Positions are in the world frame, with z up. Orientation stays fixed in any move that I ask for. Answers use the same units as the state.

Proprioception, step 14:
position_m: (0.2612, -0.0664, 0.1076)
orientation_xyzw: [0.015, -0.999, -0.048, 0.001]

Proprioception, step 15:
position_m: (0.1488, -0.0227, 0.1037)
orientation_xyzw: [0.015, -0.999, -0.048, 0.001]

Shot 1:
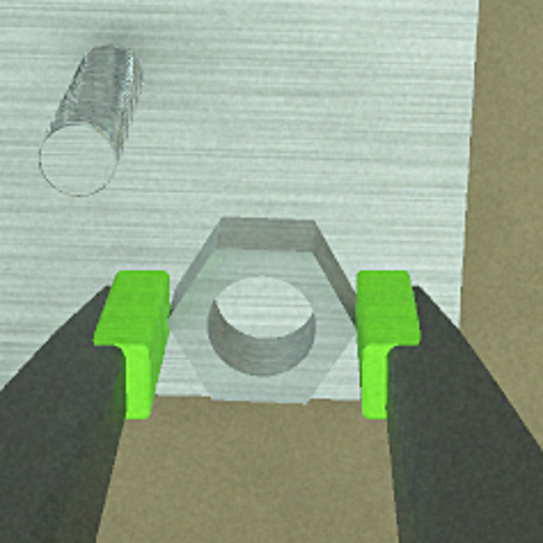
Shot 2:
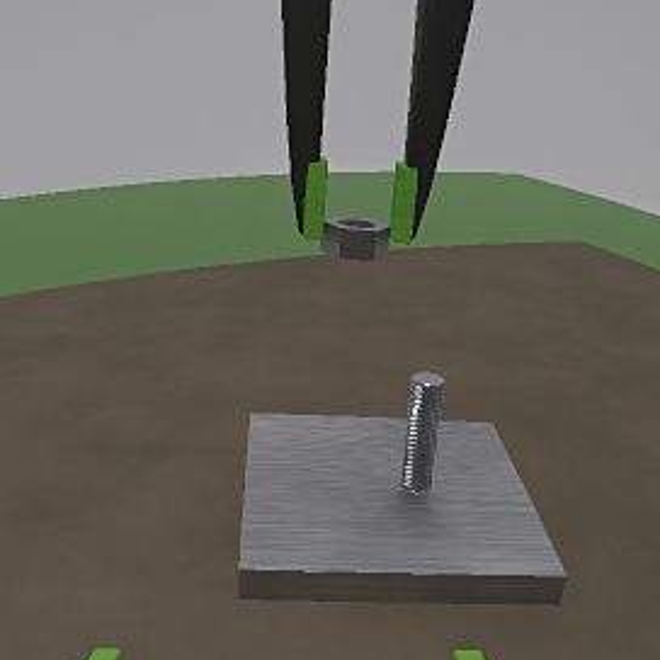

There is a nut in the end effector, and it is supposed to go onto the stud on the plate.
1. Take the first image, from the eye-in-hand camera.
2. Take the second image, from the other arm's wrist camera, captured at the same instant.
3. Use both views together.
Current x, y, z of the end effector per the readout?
(0.1488, -0.0227, 0.1037)
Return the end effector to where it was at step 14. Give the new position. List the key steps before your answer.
Now at (0.1488, -0.0227, 0.1037)
Move by (0.1124, -0.0437, 0.0039)
x: 0.1488 + 0.1124 = 0.2612
y: -0.0227 - 0.0437 = -0.0664
z: 0.1037 + 0.0039 = 0.1076
Answer: (0.2612, -0.0664, 0.1076)
